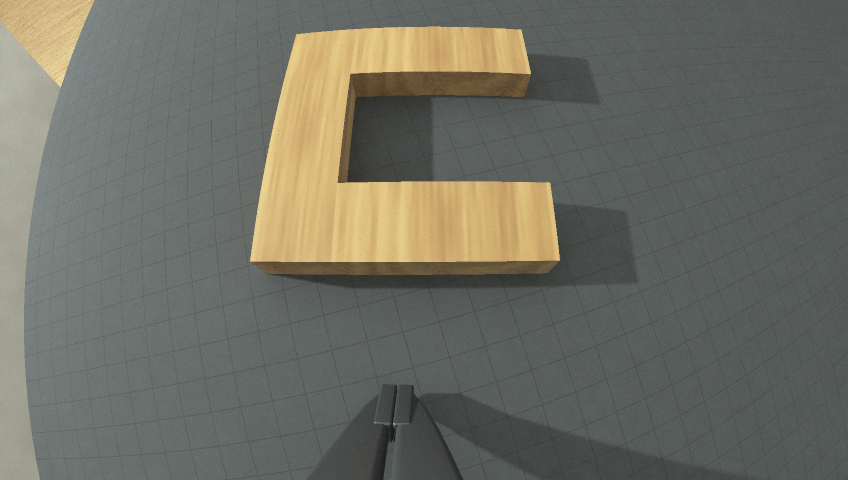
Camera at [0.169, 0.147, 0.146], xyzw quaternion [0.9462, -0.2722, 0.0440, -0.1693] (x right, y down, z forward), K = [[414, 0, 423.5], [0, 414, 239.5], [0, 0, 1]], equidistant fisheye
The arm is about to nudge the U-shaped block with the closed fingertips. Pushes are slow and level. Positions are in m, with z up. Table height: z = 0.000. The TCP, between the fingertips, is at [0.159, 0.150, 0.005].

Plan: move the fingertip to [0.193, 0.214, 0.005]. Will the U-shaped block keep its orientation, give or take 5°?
Yes.

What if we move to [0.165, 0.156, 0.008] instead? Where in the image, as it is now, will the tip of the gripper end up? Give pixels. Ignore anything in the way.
[402, 368]
